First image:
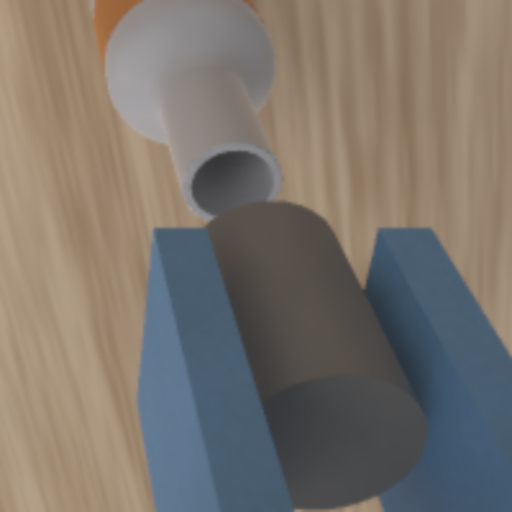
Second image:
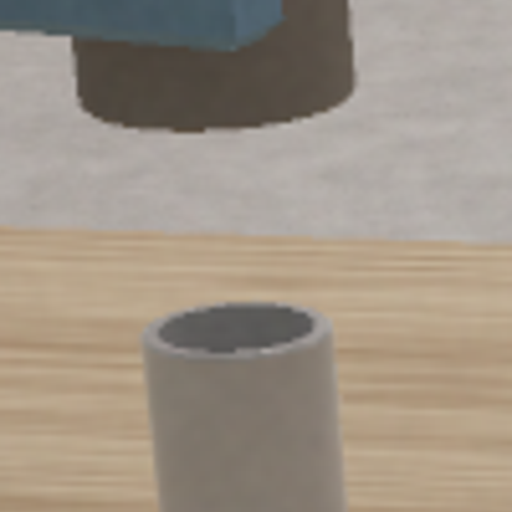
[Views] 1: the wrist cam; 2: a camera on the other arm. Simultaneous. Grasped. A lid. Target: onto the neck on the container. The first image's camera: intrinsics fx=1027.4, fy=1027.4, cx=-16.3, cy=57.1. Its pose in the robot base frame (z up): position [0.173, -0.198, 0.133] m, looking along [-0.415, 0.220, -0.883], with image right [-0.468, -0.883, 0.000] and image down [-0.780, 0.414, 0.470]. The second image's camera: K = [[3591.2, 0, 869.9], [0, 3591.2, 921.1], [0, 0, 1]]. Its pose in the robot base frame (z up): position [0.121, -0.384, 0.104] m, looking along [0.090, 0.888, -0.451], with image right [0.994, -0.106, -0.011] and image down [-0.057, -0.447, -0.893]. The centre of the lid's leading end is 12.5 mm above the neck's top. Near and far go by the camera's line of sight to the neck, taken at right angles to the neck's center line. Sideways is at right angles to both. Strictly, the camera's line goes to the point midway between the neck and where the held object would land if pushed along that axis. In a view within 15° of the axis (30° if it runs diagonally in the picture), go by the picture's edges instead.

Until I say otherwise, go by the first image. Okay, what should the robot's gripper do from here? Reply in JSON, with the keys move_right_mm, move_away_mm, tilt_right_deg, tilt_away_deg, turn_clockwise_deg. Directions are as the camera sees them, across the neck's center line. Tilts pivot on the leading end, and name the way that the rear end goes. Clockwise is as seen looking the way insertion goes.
{"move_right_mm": 0.0, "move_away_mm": 0.2, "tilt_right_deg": 0, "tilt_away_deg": 0, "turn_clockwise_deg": 0}
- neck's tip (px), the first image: (232, 184)
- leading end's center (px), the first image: (260, 261)
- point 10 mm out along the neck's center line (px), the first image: (254, 245)
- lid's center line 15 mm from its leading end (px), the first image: (305, 382)
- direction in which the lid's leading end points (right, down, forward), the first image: [-0.01, -0.47, 0.88]
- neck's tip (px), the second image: (236, 328)
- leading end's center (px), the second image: (218, 98)
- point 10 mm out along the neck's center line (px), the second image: (219, 145)
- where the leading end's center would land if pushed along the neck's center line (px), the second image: (239, 327)
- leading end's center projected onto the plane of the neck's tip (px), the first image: (231, 183)
